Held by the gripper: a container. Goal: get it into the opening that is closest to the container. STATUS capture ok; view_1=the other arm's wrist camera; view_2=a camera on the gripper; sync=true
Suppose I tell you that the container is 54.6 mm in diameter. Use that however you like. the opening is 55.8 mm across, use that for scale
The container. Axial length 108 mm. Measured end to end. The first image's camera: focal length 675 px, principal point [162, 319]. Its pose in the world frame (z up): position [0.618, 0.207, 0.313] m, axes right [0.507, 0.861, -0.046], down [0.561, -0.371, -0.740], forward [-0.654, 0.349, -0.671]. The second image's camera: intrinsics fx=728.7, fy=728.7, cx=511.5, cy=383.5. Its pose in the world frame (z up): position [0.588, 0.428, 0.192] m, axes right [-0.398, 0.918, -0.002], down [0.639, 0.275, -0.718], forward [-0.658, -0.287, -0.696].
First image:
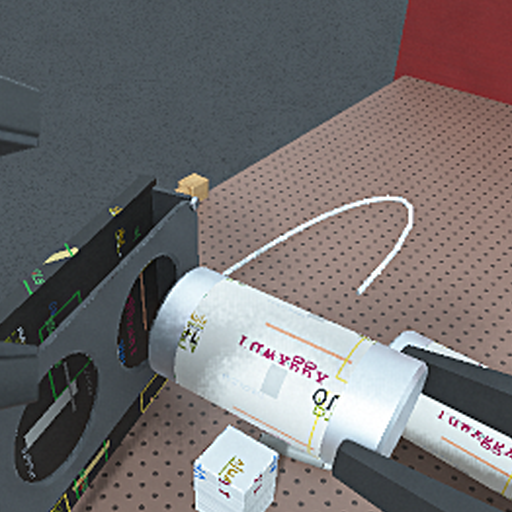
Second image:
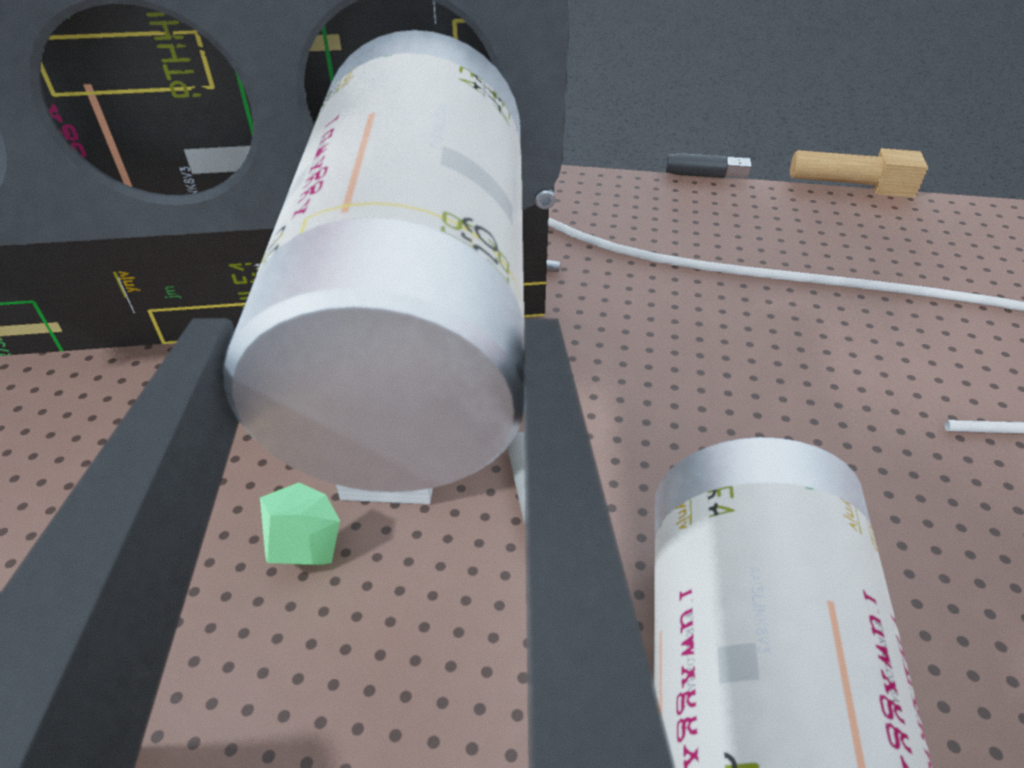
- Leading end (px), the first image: [179, 319]
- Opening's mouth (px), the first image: [151, 313]
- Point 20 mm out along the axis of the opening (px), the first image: [189, 326]
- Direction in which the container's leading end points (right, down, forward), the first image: [-0.81, -0.40, 0.43]
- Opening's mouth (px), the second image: [402, 98]
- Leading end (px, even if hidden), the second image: [424, 127]
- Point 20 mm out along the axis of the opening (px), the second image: [403, 129]
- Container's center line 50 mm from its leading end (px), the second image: [406, 229]
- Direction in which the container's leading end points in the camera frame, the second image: [0.00, -0.73, 0.69]
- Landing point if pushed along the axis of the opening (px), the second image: [423, 110]
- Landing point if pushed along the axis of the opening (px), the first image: [158, 312]

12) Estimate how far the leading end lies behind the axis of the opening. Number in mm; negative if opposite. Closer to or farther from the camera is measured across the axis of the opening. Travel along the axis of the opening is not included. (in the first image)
7

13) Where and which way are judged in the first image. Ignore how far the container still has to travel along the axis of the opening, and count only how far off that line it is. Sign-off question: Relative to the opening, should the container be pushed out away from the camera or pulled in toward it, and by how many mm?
In toward the camera, 7 mm

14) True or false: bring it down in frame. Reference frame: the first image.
True

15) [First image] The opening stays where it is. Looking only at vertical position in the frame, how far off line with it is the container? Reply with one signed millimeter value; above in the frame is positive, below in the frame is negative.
+2 mm

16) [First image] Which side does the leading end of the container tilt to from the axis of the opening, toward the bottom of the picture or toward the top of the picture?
Up

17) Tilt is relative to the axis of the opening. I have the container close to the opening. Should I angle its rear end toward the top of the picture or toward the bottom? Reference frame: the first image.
Top

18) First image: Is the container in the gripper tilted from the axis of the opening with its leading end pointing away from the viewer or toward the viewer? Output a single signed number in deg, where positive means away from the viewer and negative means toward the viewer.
3

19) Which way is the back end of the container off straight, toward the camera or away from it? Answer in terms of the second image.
Away from the camera, by 3°.

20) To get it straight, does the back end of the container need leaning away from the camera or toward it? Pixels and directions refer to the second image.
Toward the camera
